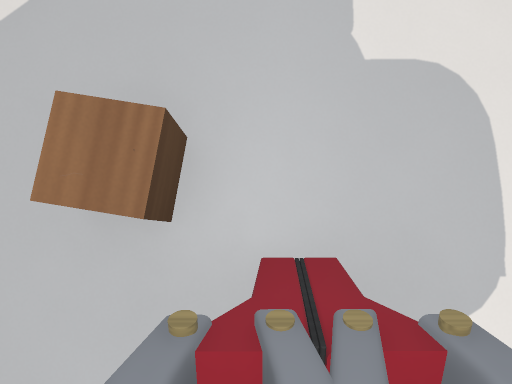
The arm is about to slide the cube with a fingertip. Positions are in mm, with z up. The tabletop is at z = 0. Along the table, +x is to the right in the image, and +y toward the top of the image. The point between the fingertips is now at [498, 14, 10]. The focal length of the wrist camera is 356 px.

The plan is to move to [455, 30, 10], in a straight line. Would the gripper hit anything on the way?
Yes.

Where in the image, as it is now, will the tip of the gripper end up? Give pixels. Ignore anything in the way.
[116, 223]

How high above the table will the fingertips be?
10 mm

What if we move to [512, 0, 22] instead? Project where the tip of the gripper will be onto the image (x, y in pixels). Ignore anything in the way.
[379, 373]

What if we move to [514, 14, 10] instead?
[369, 292]
